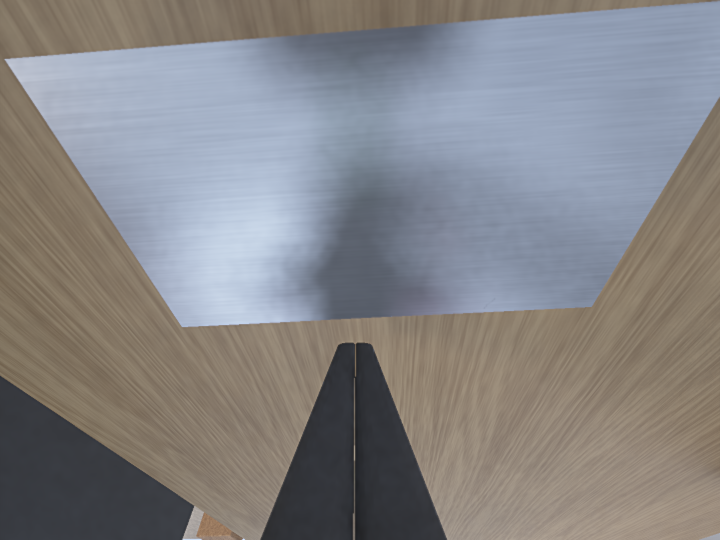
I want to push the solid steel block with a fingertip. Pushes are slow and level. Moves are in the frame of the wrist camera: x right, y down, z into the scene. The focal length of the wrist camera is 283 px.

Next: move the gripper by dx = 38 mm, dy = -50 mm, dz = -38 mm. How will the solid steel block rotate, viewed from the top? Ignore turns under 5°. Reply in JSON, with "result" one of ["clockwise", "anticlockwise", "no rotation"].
{"result": "anticlockwise"}

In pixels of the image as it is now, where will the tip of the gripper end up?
[478, 216]

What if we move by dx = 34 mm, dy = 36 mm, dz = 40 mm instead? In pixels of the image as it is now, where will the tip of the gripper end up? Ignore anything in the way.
[415, 390]
